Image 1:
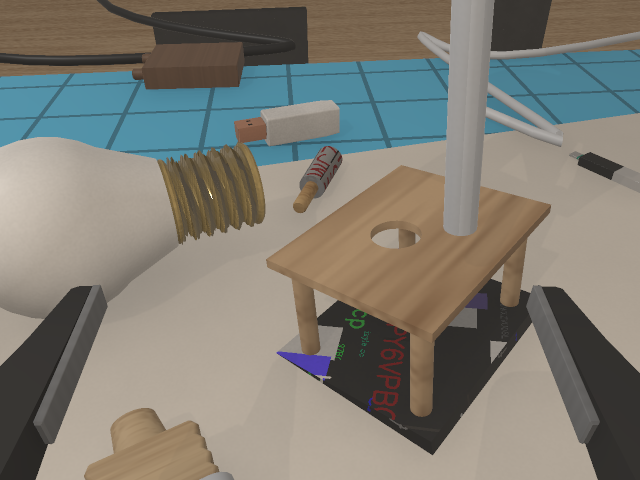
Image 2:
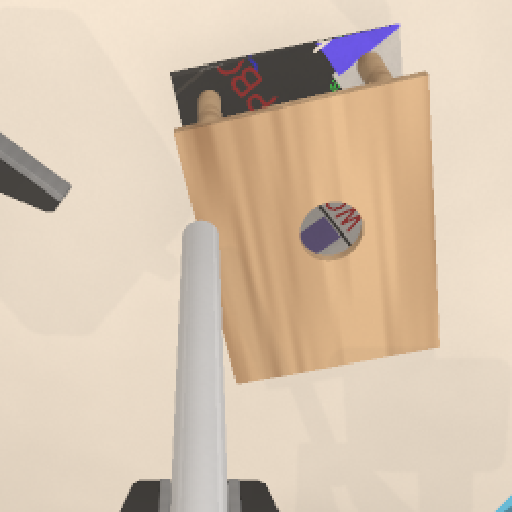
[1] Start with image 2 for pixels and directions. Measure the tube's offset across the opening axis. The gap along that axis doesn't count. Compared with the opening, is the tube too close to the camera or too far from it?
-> Too close
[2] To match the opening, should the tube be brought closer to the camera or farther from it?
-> Farther
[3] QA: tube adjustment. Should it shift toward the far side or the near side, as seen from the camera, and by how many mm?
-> Far side, 11.7 mm
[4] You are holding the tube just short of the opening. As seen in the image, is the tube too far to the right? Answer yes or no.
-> No
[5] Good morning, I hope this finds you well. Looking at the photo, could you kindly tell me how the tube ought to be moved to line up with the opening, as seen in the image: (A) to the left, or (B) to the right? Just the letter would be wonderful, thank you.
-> B
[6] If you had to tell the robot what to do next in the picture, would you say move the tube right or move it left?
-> I'd say move it right.
